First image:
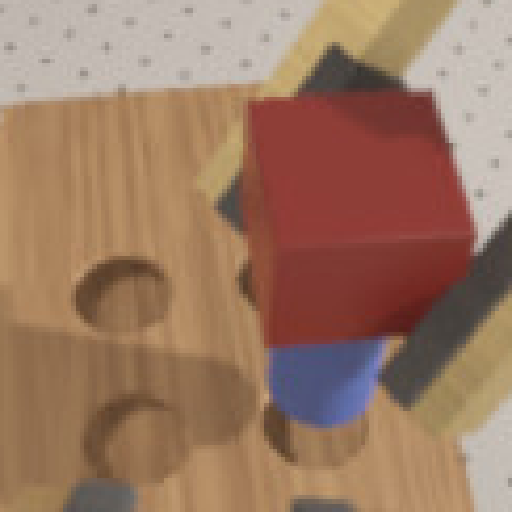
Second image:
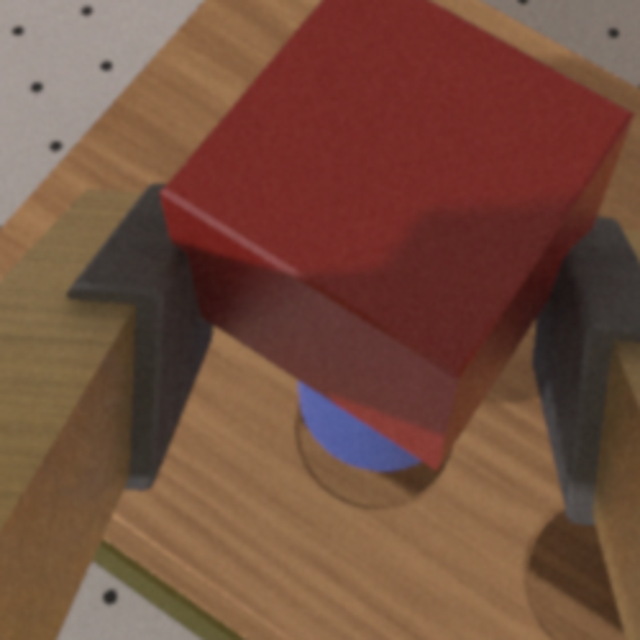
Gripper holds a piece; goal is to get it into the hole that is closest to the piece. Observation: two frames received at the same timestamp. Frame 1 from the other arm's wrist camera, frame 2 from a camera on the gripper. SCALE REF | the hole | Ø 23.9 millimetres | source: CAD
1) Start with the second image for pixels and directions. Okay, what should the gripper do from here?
It's lined up and straight, so slide it straight in.
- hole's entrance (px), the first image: (313, 420)
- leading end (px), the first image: (320, 380)
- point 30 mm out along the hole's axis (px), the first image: (325, 348)
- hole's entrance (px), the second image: (378, 426)
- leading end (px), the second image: (381, 389)
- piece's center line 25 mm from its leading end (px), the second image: (387, 323)
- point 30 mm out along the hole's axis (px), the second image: (384, 357)
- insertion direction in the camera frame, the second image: [-0.05, 0.48, 0.87]
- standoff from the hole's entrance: 17 mm
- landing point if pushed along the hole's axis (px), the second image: (378, 427)
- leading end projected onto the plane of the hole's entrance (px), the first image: (313, 420)

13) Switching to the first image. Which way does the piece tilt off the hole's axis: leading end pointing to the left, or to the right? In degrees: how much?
0°
